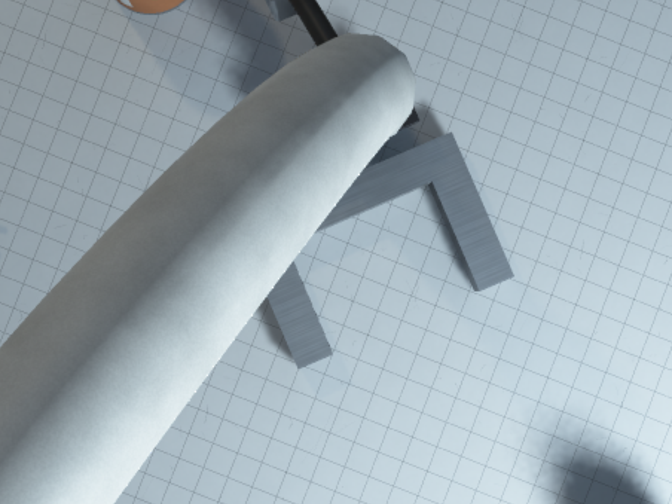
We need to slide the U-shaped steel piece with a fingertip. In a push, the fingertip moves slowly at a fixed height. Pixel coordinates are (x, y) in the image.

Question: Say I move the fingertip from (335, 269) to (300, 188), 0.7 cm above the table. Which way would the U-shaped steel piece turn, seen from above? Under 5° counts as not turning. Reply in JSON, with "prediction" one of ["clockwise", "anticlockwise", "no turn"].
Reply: {"prediction": "clockwise"}
